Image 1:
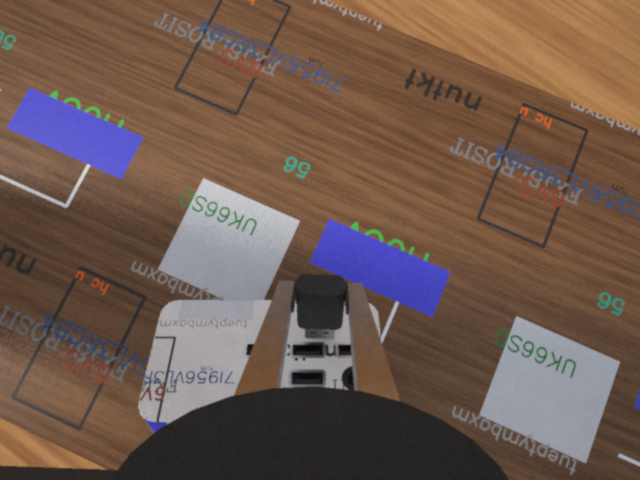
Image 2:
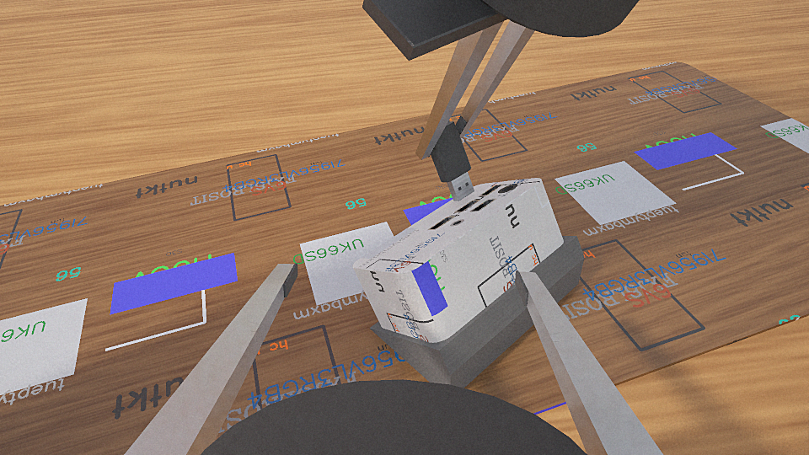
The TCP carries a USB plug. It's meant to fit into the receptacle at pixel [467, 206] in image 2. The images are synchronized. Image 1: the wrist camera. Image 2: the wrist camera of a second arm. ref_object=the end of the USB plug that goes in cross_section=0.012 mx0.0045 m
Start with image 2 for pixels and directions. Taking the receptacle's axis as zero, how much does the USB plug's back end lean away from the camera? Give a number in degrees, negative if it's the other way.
-2

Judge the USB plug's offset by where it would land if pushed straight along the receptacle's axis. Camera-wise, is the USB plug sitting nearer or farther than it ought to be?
farther

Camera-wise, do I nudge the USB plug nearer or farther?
nearer
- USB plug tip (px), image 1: (319, 333)
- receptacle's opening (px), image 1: (307, 349)
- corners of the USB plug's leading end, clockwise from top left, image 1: (305, 328), (334, 329), (334, 339), (304, 338)
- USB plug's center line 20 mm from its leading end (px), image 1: (320, 310)
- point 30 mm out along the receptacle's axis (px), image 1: (307, 310)
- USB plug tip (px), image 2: (464, 196)
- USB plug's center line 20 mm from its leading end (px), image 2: (451, 161)
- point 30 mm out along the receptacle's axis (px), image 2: (445, 152)
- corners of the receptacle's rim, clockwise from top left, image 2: (455, 211), (472, 200), (478, 200), (462, 211)
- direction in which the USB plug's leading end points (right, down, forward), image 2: [0.37, 0.88, 0.29]
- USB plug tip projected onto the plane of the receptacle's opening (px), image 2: (466, 202)
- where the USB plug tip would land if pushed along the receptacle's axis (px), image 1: (319, 338)

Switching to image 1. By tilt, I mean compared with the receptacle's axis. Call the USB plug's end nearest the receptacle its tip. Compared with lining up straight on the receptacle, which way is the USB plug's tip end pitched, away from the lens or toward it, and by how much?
Away from the lens, 3°

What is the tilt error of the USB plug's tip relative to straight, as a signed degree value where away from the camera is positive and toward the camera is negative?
+3°
